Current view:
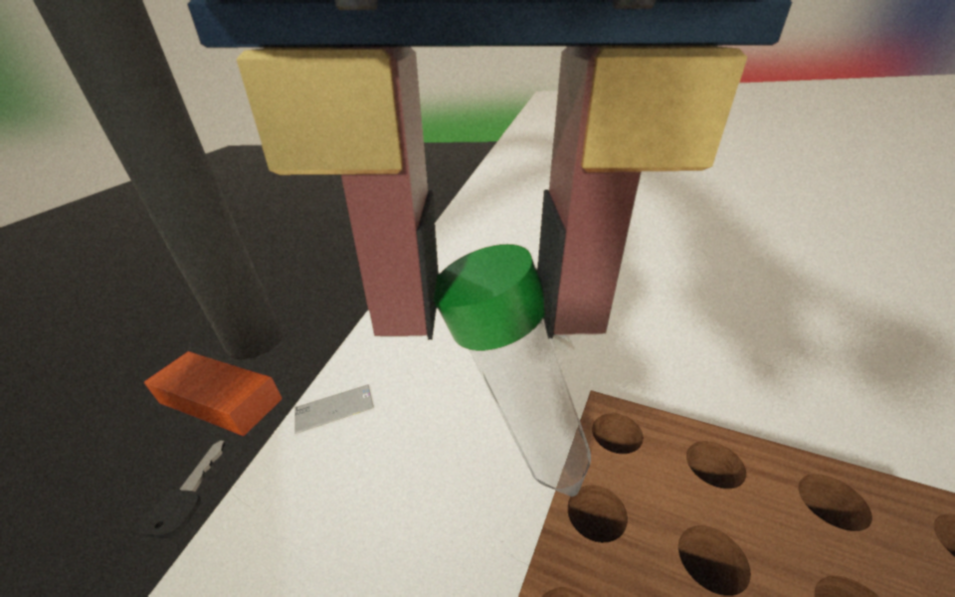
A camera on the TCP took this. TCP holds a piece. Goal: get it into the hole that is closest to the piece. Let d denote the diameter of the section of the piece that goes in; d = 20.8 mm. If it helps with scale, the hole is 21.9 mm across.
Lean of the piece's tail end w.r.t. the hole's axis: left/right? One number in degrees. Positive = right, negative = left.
-16

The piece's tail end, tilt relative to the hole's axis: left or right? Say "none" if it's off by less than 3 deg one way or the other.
left

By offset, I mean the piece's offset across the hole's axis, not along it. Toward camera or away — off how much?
3.9 mm toward the camera.

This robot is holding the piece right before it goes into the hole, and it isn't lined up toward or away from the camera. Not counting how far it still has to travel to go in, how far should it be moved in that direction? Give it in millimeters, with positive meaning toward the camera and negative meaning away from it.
-3.9 mm
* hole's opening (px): (597, 512)
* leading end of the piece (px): (571, 489)
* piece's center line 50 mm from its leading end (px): (531, 394)
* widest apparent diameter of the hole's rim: 65 px
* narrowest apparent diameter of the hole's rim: 53 px
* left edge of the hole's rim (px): (567, 504)
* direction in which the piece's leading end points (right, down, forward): [0.34, 0.78, 0.53]
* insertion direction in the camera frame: [0.07, 0.82, 0.57]
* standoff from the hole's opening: 17.0 mm
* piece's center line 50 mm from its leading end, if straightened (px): (582, 389)
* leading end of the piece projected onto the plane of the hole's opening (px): (569, 514)
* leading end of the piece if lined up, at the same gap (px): (601, 486)
